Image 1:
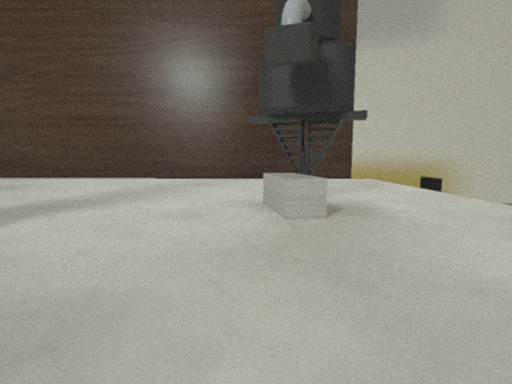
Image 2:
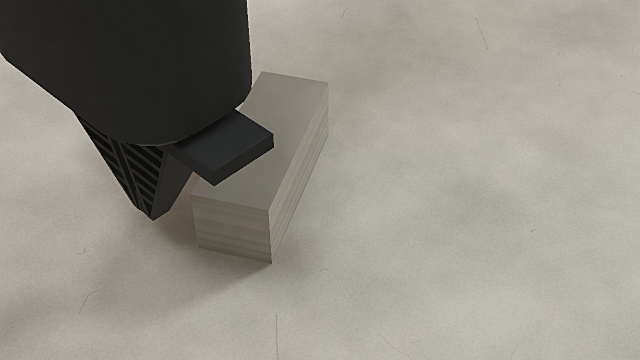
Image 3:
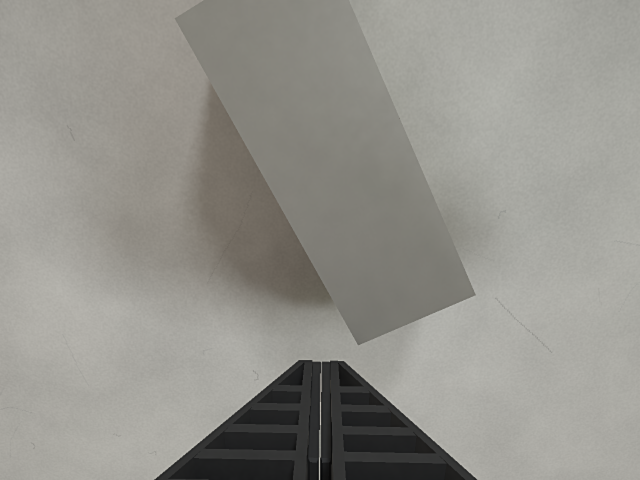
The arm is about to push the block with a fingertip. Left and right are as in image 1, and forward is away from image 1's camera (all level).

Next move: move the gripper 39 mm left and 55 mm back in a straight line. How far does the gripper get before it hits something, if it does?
About 7 mm
